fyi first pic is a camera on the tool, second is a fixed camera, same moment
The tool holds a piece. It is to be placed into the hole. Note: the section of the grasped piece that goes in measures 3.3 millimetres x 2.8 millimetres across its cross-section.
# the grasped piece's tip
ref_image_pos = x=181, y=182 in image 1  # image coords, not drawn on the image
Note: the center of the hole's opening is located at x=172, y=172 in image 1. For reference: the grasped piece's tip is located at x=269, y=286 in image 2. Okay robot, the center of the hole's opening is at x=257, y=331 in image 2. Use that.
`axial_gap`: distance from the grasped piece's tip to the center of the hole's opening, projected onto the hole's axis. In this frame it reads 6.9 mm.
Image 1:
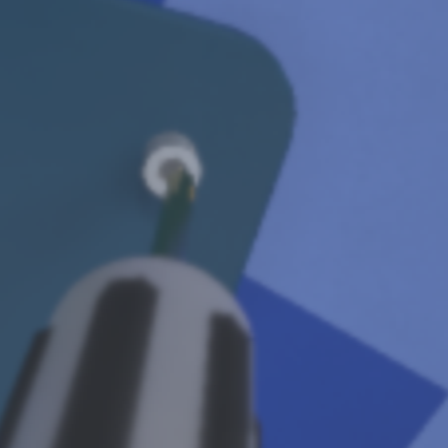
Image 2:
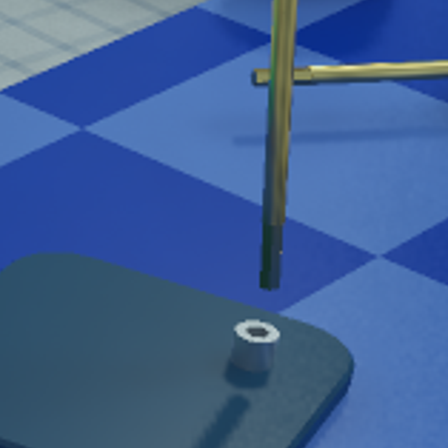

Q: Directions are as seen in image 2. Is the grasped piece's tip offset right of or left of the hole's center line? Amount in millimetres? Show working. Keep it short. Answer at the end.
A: Tip at x=269, y=286, hole at x=257, y=331
Gap along the axis ≈ 6.9 mm
Pushed straight in, it lands at x=260, y=328
Its miss has a component of 2.6 px right
Scale that way ≈ 7.06 px/mm
Offset = 2.6 / 7.06 = 0.4 mm
Answer: 0.4 mm right

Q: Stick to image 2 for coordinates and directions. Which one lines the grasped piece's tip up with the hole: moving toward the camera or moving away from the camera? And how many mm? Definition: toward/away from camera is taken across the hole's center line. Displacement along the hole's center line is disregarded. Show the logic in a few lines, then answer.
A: Image 2: tip at x=269, y=286, hole at x=257, y=331
Image 1: tip at x=181, y=182, hole at x=172, y=172
Let g be the gap along the axis, d the offset away from image 2's camera, and s the offset to the right in image 2
s ≈ 0.4 mm
In image 2 it looks 6.6 mm out along the axis: 0.88 g + 0.48 d = 6.6
In image 1 it looks 1.3 mm out along the axis: 0.34 g - 0.9 d + 0.27 s = 1.3
Solving: g = 6.8 mm, d = 1.3 mm
Answer: 1.3 mm toward

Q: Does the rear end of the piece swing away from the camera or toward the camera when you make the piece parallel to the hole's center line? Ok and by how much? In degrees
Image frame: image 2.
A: 4° toward

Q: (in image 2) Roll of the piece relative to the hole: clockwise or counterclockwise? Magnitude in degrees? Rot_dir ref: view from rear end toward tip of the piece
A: Can't tell exactly from this view: somewhere between 8° counterclockwise and 42° counterclockwise. I'd look again from closer, or from another side.

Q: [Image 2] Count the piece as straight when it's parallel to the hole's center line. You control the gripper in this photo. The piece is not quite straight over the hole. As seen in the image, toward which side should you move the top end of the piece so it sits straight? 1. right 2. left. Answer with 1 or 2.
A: 1

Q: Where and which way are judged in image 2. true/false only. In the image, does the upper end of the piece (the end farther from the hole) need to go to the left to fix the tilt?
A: false
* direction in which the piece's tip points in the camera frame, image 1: [0.09, -0.38, 0.92]
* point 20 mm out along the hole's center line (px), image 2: x=283, y=208
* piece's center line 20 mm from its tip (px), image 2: x=277, y=154
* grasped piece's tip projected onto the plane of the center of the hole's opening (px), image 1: x=176, y=162

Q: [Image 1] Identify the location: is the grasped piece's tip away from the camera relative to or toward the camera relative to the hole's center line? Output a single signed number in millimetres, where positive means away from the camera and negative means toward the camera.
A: -1.0

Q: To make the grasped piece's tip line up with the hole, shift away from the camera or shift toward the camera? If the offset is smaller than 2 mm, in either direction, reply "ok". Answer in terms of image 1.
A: ok
